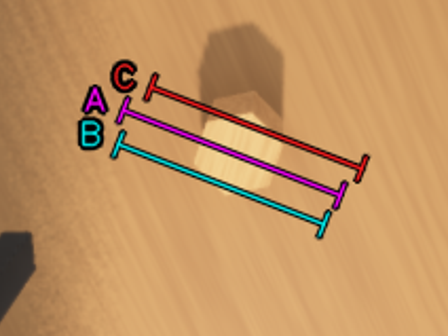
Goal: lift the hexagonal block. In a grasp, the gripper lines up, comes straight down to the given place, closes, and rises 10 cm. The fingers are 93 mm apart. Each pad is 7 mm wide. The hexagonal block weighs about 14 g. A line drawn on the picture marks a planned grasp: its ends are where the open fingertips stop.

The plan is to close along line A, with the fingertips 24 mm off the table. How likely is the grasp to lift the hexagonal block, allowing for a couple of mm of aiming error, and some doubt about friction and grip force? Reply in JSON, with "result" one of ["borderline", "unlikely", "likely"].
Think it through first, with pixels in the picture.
Open fingertips: (123, 110) and (340, 195)
Way in: clear.
The fingers overlap it by 4 mm from their tips.
Width at the pads: 31 mm
Once gripped, the pads press on it head-on.
Weight: about 14 g
Center of mass: (240, 140), 2 mm horizontally from the middle of where it's gripped
The pads can hold that.
Answer: {"result": "likely"}
